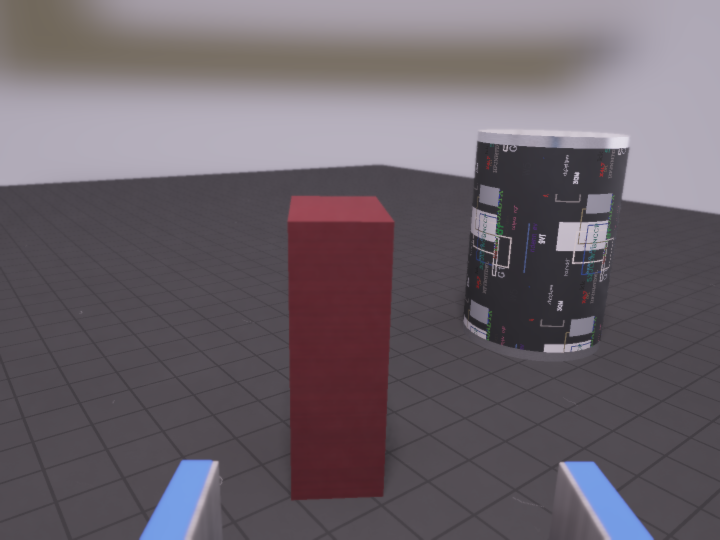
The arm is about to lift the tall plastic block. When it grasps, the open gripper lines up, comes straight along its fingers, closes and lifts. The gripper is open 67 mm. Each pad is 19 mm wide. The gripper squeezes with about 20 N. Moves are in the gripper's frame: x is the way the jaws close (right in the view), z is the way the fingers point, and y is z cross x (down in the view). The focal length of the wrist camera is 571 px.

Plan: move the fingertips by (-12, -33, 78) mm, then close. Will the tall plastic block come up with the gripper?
Yes.

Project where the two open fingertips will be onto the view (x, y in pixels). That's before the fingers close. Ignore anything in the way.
(230, 246) and (443, 249)
